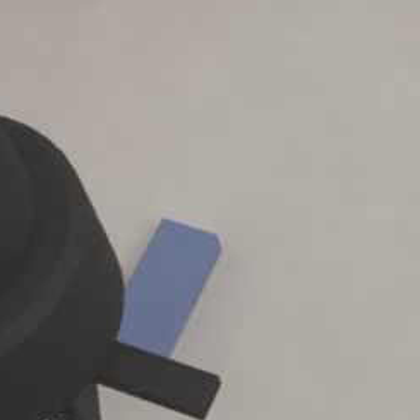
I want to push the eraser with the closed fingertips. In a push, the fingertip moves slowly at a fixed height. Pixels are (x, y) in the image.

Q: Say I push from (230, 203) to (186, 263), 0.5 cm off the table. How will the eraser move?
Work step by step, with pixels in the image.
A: In the image, it goes mostly down.
The center of mass is at (160, 296).
The push's line passes through the center of mass.
Pushing down, through the center of mass, slides it with almost no turn.
Answer: It slides along with almost no turn.
